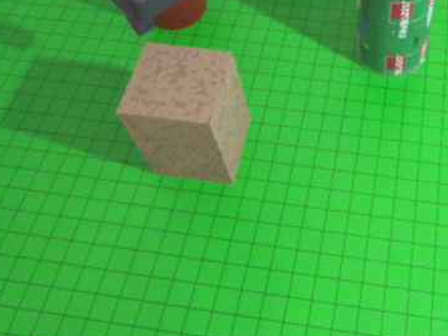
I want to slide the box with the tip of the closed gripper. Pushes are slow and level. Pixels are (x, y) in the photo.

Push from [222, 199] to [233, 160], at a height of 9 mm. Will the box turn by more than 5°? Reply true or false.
true
